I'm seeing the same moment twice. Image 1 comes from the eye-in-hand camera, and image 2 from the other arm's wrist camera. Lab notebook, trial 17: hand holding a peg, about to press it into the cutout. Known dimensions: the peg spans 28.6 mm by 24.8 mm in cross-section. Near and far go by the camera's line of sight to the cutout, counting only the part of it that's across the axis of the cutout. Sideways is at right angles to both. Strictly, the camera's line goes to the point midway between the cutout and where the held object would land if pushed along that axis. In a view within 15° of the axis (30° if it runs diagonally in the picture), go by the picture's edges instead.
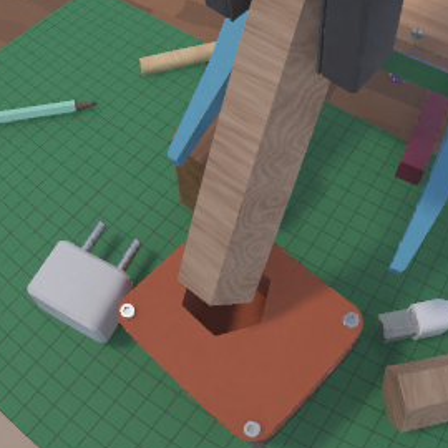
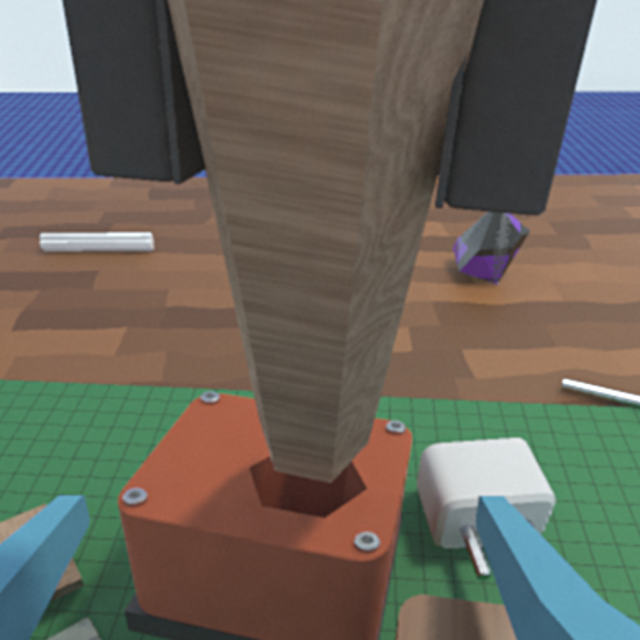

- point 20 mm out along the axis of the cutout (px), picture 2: [309, 415]
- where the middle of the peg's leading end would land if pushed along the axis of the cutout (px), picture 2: [311, 478]
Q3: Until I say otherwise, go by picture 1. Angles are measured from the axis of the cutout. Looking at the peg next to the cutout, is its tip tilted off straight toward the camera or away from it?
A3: Its tip is tilted off toward the camera.
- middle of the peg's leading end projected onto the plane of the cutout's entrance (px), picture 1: [223, 290]
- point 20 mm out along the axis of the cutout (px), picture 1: [219, 275]
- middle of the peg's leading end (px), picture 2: [313, 431]
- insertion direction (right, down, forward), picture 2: [-0.04, 0.80, 0.59]
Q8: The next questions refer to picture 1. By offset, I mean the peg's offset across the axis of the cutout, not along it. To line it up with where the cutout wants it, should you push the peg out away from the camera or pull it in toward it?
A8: Pull in
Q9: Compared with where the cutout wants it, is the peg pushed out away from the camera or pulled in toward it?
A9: Pushed out
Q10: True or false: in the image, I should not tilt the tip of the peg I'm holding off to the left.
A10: True
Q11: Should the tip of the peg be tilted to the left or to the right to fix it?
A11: The tip should be tilted to the right.
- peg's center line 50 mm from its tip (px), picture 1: [257, 149]
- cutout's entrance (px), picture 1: [226, 293]
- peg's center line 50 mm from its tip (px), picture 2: [314, 329]
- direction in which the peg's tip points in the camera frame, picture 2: [-0.01, 0.32, 0.95]
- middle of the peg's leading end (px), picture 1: [218, 277]
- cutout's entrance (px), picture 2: [307, 478]
